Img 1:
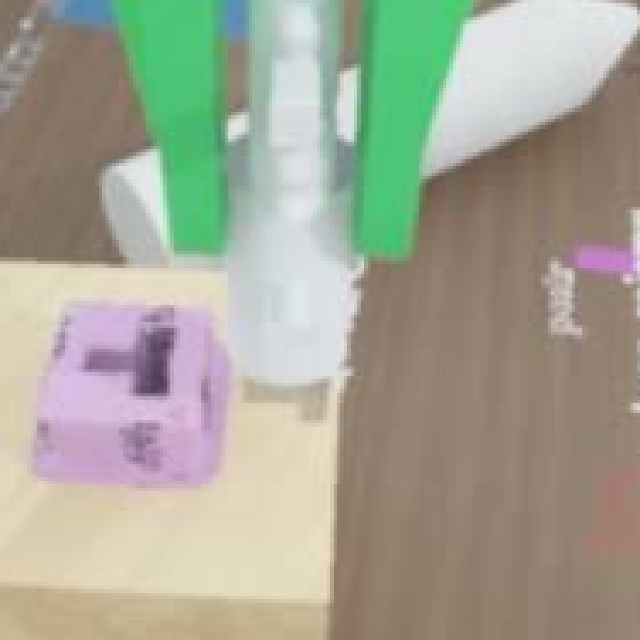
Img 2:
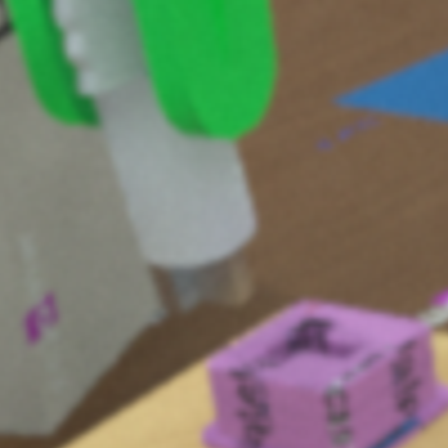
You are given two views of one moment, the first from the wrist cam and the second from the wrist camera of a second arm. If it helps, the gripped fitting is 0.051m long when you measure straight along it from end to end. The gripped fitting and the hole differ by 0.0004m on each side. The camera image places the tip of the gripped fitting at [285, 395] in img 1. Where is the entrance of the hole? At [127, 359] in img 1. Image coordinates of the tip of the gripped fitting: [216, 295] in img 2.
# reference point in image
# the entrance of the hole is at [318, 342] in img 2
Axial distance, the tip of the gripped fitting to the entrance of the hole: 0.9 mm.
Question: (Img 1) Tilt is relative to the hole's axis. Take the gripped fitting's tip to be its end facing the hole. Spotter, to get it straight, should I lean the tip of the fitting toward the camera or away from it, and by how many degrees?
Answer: Away from the camera, 8°

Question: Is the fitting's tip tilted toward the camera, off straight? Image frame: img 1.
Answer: Yes.

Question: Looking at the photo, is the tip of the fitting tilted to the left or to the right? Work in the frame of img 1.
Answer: To the left.

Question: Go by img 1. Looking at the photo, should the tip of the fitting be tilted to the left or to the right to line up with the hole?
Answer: To the right.

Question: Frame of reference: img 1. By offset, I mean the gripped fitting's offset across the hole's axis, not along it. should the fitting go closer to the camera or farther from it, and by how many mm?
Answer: farther from the camera, 8.4 mm

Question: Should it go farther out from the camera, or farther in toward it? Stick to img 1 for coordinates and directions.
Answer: Farther out from the camera, 8.4 mm.
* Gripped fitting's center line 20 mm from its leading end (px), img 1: [288, 256]
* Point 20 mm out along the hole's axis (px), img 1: [107, 238]
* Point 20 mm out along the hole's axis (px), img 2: [295, 175]
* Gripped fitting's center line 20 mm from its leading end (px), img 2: [172, 146]
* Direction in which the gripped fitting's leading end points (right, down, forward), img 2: [0.19, 0.79, 0.59]
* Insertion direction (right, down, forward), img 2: [0.11, 0.86, 0.50]
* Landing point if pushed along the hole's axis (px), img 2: [217, 302]
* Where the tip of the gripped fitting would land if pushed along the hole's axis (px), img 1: [285, 399]

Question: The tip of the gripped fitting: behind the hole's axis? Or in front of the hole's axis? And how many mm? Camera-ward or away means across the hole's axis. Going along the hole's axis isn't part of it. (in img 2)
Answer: 16.6 mm behind

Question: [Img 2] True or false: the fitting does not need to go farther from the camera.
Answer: True

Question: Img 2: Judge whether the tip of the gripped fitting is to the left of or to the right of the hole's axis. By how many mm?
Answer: 11.1 mm left
